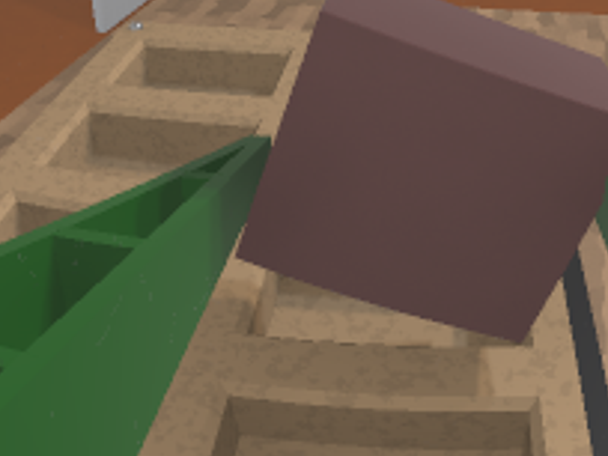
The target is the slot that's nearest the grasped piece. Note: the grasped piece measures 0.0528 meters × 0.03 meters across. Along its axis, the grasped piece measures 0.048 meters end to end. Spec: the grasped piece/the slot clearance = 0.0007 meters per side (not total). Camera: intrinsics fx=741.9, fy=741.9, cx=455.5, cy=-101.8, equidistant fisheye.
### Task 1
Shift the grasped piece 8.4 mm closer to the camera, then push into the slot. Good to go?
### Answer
Not yet. That move goes the wrong way. Swing the grasped piece's back end 21 degrees left and 5 degrees closer to the camera, pivoting on its bottom. Move the grasped piece 8.4 mm farther from the camera. Then guide it straight in.
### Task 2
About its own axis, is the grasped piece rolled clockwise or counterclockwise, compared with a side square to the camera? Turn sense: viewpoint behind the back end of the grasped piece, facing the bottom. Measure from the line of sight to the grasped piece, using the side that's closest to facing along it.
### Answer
Counterclockwise
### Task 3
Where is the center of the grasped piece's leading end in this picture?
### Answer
[384, 258]
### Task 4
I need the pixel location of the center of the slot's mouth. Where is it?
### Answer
[387, 284]
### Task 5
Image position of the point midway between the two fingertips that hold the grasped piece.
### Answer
[423, 155]
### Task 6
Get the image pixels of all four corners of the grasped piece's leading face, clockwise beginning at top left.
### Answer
[266, 174], [505, 252], [521, 344], [233, 258]
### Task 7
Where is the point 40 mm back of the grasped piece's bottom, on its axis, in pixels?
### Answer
[463, 80]
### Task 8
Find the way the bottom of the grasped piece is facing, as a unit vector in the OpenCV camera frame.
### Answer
[-0.37, 0.92, 0.12]
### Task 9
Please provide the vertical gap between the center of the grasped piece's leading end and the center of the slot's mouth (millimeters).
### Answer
15.3 mm
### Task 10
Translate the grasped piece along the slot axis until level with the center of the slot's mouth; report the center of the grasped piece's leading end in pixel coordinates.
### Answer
[387, 312]
